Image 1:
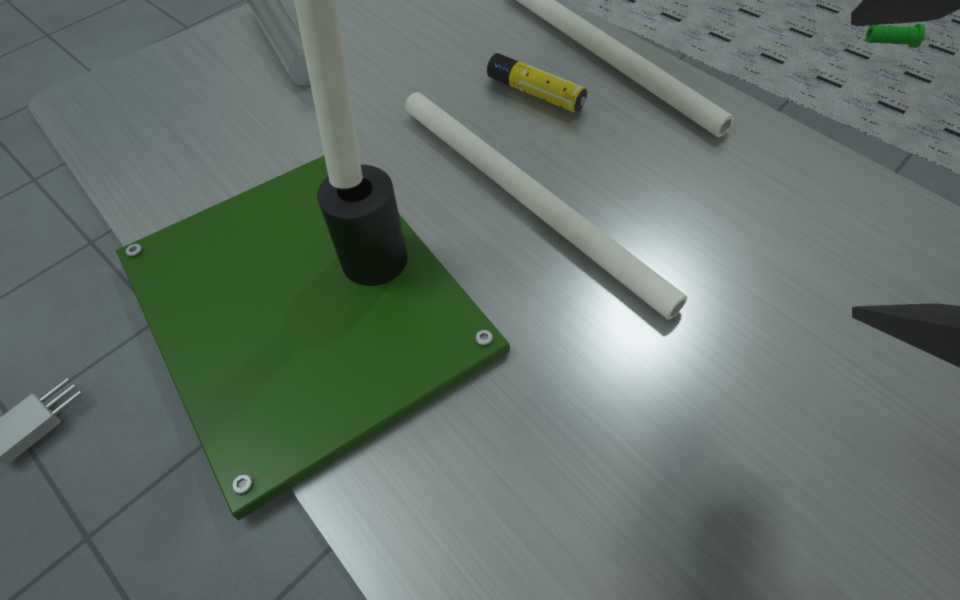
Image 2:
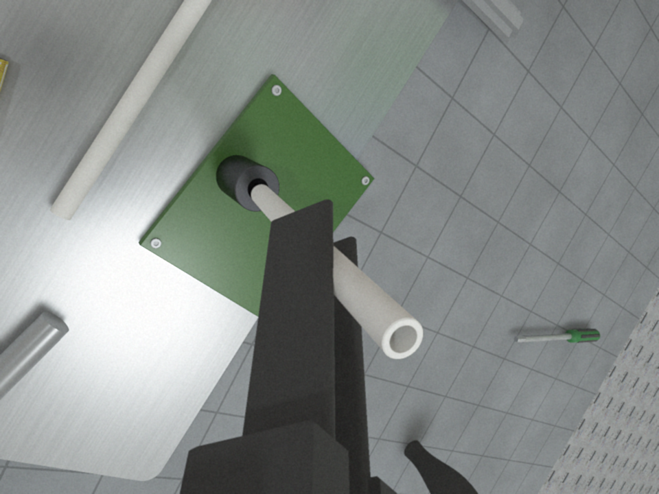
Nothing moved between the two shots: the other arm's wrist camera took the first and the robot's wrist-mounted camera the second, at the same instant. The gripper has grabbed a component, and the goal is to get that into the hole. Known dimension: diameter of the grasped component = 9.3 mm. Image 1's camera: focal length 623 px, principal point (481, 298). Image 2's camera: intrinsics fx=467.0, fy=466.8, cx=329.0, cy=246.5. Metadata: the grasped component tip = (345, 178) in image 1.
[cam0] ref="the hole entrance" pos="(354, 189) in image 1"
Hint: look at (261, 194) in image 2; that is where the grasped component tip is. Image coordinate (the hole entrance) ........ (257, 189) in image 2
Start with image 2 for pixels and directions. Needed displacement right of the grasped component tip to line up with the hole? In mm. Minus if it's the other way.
-0.1
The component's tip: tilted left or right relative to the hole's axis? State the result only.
right
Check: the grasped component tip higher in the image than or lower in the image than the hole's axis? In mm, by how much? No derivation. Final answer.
lower, 1.8 mm
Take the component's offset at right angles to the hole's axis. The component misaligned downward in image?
Yes
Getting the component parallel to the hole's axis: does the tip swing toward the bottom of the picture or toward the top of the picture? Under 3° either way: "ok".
ok
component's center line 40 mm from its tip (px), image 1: (322, 40)
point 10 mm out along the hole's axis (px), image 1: (347, 163)
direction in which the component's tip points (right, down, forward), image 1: [-0.01, 0.69, 0.72]
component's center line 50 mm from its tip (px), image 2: (289, 223)
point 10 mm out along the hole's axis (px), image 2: (265, 193)
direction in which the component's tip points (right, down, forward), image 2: [-0.34, -0.31, 0.89]
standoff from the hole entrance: 4.0 mm
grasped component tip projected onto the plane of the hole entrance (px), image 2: (258, 192)
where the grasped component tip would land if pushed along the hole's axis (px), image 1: (348, 188)
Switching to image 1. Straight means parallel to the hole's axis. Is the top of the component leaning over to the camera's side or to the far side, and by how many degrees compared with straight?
To the far side, 7 degrees.
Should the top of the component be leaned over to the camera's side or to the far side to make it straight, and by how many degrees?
To the camera's side, 7 degrees.
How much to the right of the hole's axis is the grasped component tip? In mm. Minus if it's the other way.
-1.6
